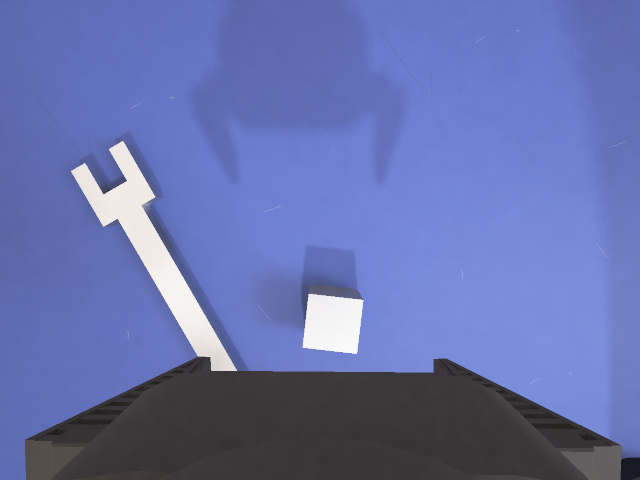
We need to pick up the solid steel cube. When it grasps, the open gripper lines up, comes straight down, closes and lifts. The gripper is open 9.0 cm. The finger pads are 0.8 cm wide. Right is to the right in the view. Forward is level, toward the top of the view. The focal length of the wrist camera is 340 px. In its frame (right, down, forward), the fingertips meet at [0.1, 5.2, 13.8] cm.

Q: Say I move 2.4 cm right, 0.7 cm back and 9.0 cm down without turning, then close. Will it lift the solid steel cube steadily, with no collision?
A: Yes.
